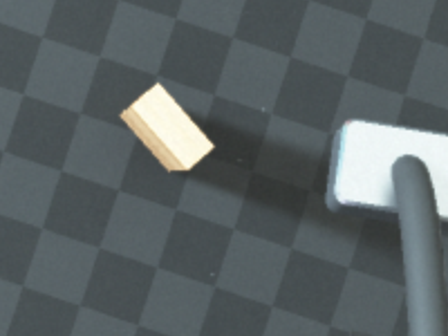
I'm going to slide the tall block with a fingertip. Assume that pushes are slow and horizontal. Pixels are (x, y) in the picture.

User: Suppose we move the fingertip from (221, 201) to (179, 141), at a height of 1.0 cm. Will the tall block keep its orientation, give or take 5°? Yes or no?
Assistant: No
